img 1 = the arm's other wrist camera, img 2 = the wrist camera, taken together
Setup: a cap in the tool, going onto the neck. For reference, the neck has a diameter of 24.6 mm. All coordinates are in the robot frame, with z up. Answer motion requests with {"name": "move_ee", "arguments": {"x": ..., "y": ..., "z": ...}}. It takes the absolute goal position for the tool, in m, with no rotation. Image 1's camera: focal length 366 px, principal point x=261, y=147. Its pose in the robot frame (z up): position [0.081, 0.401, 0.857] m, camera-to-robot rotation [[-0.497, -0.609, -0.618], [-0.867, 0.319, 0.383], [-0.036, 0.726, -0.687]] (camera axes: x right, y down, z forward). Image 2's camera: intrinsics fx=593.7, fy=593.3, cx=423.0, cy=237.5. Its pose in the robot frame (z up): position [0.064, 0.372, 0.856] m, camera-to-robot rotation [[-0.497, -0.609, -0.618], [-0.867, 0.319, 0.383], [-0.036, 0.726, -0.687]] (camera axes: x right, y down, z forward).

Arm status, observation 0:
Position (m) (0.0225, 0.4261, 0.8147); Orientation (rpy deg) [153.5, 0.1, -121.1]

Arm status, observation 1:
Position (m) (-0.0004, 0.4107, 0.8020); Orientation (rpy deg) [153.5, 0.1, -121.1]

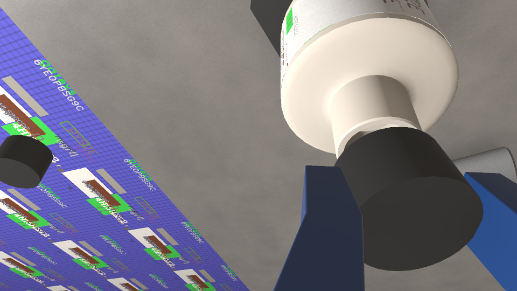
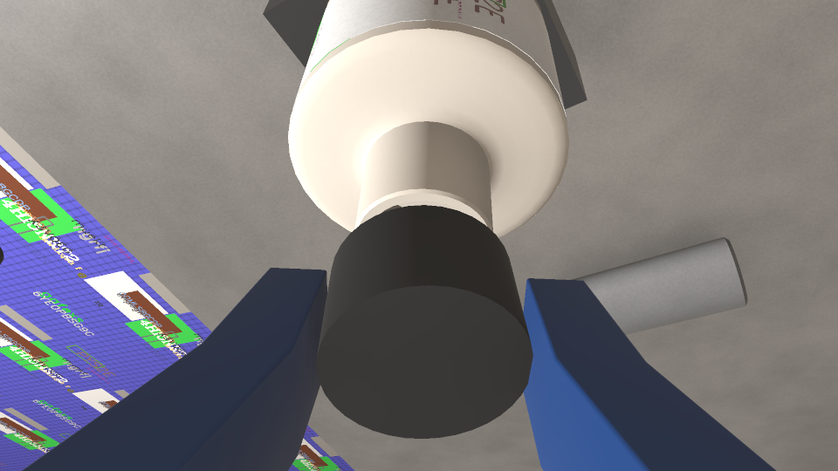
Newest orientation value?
[153.5, 0.1, -121.1]
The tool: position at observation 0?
(0.0225, 0.4261, 0.8147)
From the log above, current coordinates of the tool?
(-0.0004, 0.4107, 0.8020)
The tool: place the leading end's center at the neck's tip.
{"name": "move_ee", "arguments": {"x": -0.0009, "y": 0.4110, "z": 0.7927}}
